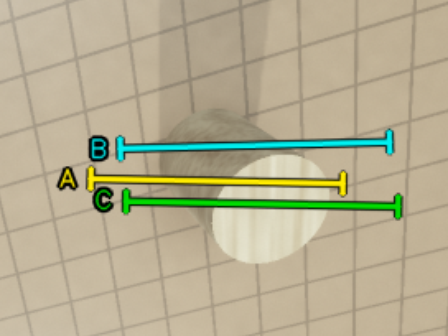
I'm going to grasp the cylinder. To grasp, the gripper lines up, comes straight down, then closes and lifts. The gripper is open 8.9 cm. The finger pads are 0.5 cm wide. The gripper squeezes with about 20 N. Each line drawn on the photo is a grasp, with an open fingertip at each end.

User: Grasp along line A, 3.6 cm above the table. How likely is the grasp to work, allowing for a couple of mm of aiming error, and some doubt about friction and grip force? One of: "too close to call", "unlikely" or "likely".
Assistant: likely
